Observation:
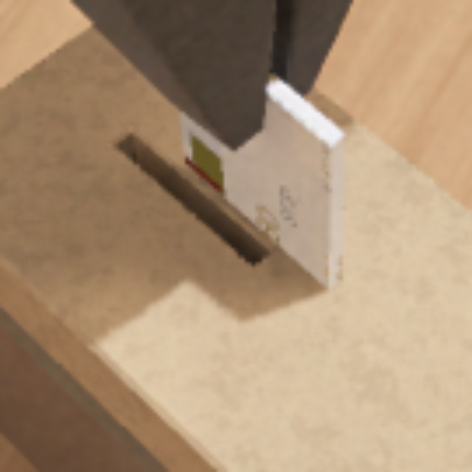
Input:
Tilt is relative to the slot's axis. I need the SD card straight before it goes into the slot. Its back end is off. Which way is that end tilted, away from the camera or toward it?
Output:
Toward the camera.

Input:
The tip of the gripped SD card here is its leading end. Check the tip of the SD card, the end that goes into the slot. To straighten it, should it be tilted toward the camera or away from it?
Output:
Toward the camera

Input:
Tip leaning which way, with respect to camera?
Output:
Away from the camera.

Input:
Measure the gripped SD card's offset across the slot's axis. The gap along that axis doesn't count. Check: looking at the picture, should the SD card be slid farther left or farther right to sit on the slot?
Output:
Farther left

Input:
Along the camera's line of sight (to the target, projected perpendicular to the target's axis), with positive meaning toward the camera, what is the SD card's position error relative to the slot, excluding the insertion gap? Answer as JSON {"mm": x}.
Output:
{"mm": 5.4}

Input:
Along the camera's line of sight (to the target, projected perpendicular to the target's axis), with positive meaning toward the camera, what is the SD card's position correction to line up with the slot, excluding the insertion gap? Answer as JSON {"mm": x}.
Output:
{"mm": -5.4}

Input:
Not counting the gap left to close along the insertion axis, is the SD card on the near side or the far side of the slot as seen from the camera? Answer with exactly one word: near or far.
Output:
near
